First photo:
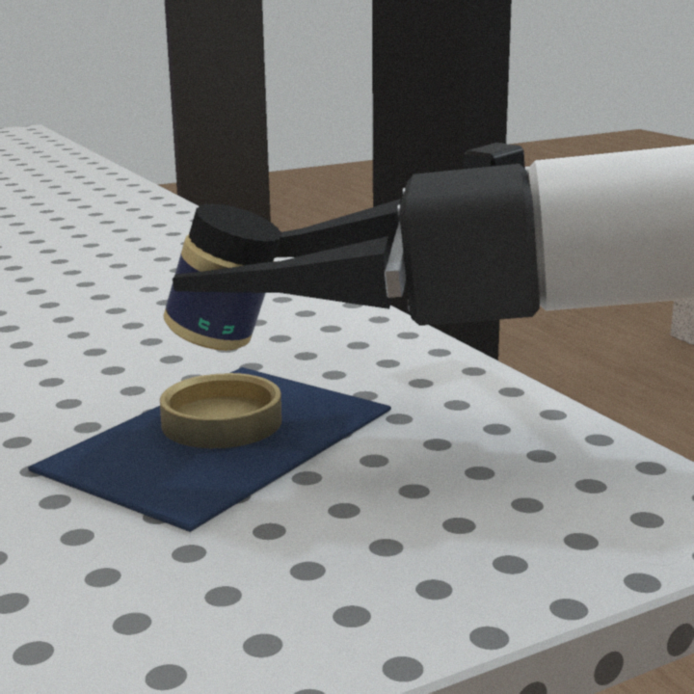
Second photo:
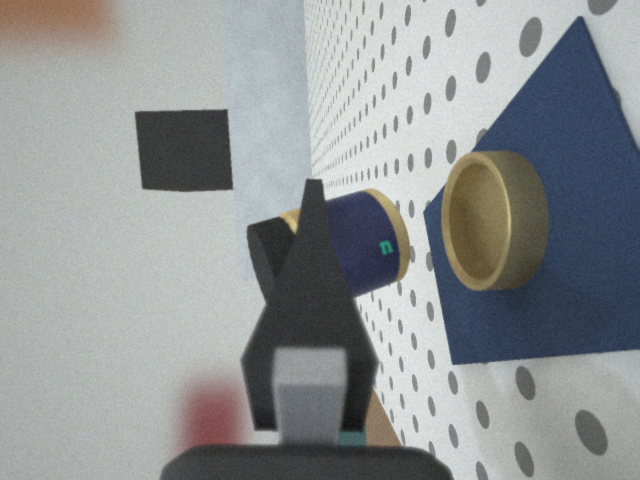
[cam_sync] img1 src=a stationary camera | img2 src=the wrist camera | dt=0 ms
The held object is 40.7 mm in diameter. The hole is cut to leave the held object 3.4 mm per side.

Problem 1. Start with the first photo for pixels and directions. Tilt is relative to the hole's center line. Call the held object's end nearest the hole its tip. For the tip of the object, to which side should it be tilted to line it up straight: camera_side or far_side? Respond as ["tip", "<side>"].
["tip", "camera_side"]

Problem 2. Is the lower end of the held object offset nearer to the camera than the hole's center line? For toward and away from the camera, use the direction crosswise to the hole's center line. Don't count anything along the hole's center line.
Yes

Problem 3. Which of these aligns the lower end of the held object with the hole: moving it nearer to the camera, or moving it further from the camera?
Further

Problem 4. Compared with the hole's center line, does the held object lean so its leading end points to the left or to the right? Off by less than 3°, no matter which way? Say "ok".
Left

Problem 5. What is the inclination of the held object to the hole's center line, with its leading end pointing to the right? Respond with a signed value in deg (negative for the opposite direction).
-18.4

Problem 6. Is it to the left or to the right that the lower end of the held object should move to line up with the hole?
Right

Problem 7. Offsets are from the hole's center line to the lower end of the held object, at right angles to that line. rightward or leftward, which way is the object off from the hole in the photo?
leftward
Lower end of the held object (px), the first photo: (206, 330)
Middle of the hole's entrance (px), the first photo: (220, 395)
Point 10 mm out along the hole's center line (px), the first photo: (219, 375)
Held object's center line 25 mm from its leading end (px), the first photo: (221, 281)
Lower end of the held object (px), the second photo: (383, 234)
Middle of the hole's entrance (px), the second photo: (469, 222)
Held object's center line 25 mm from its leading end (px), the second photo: (330, 251)
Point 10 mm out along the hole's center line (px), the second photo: (445, 223)
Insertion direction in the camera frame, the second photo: [0.99, -0.06, 0.10]
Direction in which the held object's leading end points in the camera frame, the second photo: [0.90, -0.29, 0.32]
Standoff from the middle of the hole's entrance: 34.2 mm
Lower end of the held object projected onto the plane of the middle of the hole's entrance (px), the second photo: (461, 229)
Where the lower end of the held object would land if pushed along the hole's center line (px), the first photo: (210, 400)

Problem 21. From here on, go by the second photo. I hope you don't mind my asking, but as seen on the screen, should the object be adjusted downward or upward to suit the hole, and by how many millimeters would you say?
Upward, 3.1 mm
